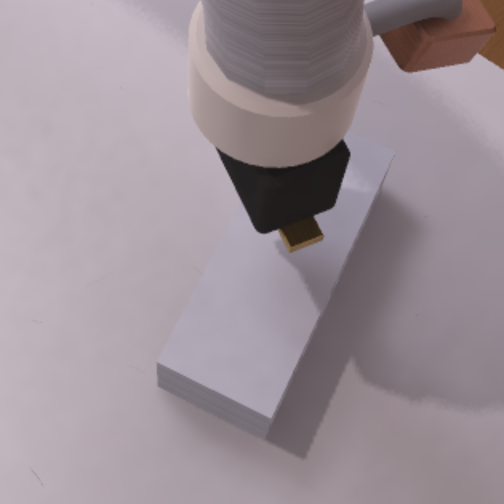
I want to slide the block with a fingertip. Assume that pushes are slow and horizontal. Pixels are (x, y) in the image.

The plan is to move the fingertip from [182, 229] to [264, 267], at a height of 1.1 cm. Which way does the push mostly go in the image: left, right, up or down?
right

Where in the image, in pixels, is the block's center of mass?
[278, 267]

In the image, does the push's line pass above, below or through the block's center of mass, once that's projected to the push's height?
Through it

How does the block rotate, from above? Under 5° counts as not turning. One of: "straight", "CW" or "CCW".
straight
